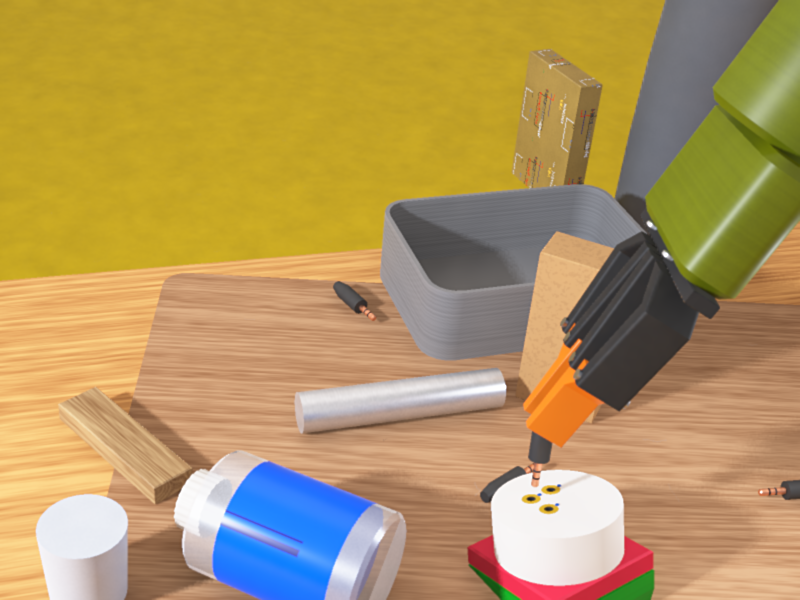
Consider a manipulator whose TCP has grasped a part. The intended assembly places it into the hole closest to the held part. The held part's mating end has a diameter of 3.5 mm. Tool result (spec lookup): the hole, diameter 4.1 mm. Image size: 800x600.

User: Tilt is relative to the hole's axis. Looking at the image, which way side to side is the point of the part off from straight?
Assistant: Left

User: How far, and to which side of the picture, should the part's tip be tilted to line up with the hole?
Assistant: 10° to the right

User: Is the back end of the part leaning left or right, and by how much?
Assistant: Right, 10°

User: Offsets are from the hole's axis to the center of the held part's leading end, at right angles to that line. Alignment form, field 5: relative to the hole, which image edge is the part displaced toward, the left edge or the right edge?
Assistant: Right edge
